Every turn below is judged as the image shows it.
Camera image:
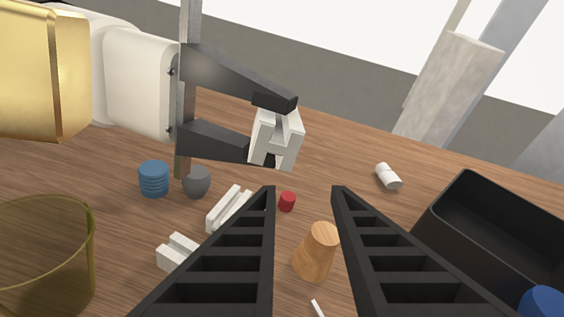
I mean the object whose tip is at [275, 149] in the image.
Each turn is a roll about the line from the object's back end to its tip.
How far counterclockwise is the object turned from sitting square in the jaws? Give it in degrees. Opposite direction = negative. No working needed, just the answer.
-5

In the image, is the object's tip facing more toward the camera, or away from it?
toward
